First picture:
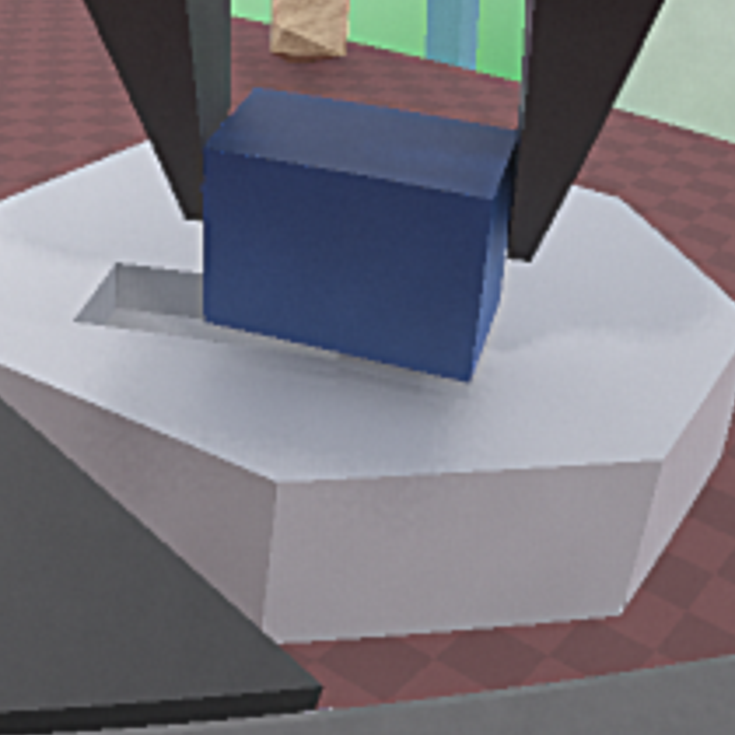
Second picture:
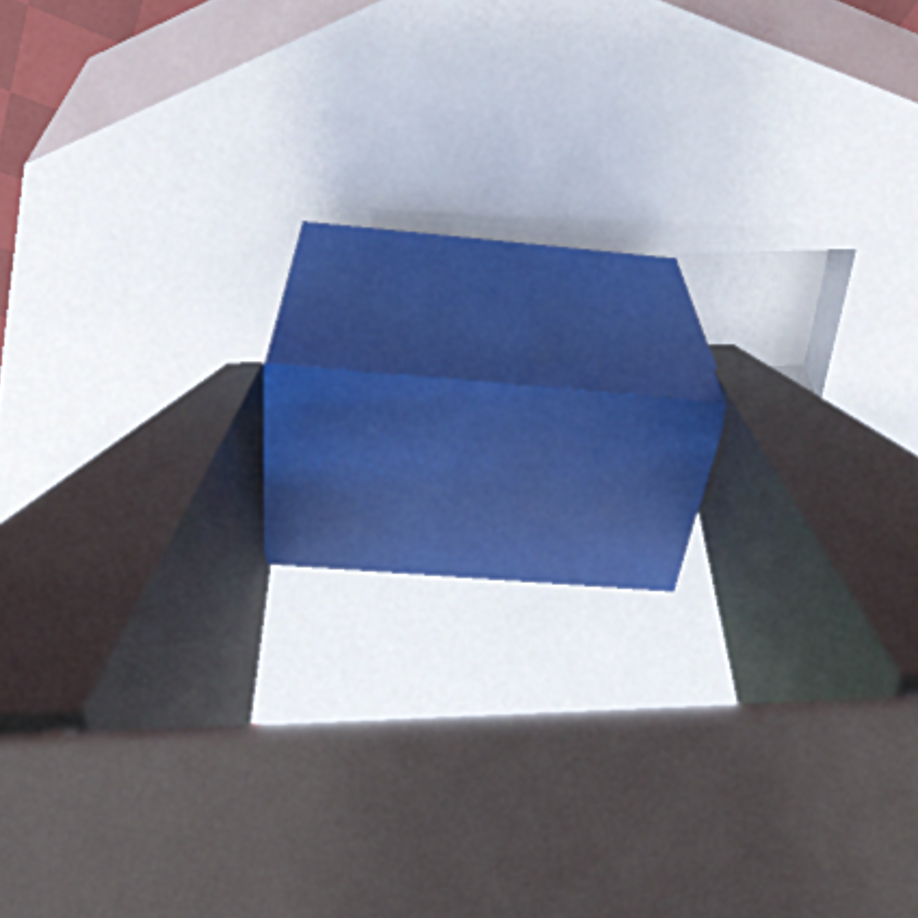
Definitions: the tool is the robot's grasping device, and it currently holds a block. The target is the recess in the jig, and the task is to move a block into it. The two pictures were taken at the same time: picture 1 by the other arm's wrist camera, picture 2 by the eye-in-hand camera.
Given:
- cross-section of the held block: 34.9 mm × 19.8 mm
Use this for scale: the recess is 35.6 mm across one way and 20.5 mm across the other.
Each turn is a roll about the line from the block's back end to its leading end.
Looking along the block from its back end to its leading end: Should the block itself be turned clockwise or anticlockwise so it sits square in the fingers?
anticlockwise

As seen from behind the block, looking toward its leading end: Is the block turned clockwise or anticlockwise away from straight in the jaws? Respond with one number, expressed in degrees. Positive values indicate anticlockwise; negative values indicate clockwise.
-8

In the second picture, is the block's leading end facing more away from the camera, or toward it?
away

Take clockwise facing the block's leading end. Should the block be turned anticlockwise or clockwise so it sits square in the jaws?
clockwise

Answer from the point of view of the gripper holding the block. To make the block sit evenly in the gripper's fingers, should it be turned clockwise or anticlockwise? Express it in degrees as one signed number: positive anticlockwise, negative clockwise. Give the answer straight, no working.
+8
